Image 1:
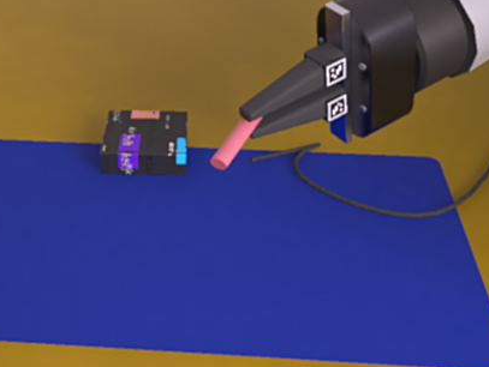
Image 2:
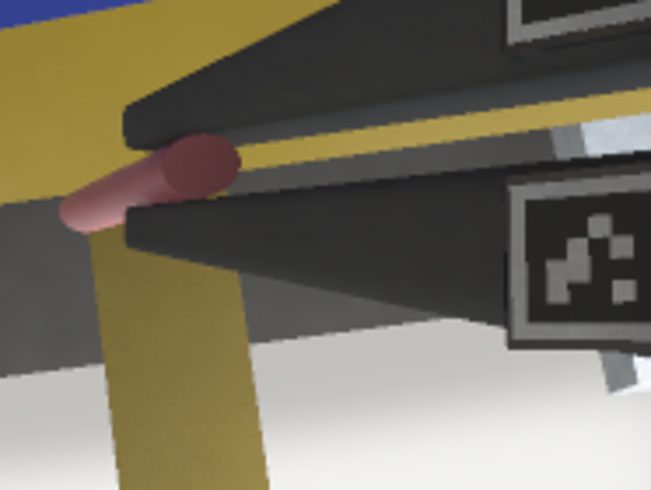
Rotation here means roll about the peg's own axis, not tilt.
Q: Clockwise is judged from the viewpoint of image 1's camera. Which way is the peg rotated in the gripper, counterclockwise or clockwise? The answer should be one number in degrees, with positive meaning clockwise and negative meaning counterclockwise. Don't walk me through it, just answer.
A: 10

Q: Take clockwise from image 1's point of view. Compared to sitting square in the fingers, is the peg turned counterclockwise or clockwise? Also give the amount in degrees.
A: Clockwise, 10 degrees

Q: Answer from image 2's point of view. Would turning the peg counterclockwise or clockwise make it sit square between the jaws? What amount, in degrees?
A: Clockwise, 10 degrees
